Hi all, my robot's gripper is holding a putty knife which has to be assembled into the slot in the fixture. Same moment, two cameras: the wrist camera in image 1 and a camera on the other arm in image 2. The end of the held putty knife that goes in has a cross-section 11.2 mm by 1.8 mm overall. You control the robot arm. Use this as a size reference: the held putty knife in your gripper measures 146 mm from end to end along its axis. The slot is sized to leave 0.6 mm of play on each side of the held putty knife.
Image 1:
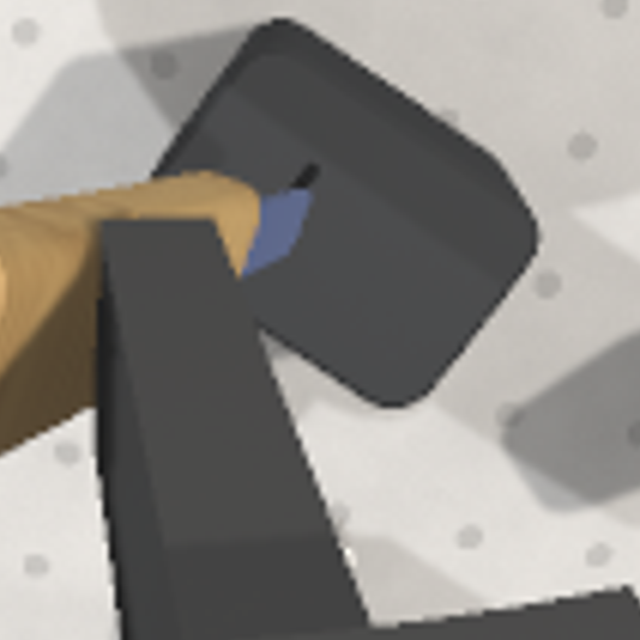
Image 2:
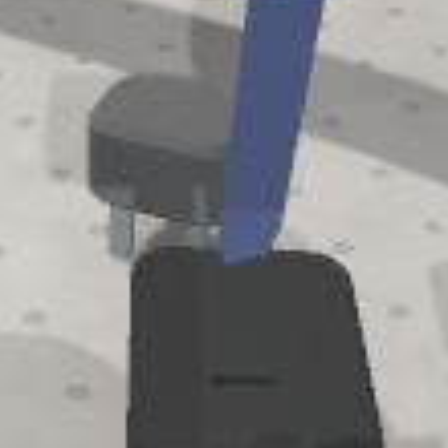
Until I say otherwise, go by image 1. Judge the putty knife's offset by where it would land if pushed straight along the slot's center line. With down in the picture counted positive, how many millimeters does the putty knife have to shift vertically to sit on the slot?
1.8 mm

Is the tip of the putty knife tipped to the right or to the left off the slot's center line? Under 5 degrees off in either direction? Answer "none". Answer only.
right

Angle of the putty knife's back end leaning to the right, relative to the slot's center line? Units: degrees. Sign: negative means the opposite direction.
-11

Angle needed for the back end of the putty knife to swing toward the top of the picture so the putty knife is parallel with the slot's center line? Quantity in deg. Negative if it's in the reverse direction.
-8

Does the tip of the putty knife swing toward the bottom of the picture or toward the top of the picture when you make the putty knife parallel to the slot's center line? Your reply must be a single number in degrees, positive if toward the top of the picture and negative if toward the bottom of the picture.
8

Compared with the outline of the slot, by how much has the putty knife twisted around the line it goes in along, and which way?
Anticlockwise, 18°.
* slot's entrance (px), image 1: [296, 191]
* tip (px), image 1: [301, 217]
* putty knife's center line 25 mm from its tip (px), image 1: [268, 231]
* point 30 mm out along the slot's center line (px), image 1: [292, 228]
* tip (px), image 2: [245, 257]
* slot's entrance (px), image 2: [243, 380]
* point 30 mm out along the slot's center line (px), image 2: [258, 256]
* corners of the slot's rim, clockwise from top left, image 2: [212, 375], [274, 376], [275, 386], [212, 384]
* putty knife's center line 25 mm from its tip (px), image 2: [261, 156]
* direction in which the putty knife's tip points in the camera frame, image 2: [-0.09, 0.47, 0.88]
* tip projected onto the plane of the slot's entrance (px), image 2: [231, 380]
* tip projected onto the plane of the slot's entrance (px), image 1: [303, 182]
